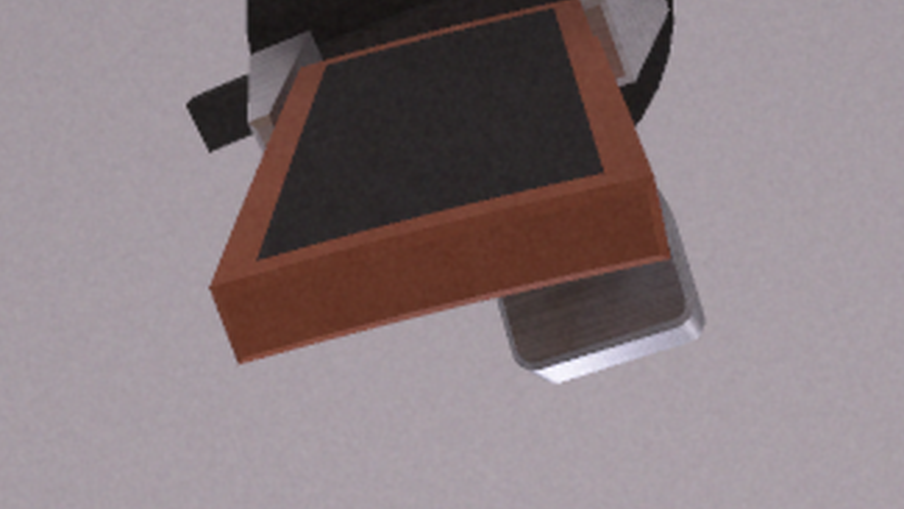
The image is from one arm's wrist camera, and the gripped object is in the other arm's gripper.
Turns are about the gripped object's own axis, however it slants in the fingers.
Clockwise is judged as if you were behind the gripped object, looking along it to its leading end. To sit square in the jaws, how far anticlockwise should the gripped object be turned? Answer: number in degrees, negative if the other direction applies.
-7
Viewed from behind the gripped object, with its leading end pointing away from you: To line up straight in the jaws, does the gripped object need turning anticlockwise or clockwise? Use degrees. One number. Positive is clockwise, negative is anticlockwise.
7
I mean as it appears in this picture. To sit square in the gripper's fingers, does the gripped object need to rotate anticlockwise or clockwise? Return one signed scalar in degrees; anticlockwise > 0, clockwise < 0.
7
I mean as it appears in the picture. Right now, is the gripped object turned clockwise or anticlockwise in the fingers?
Clockwise
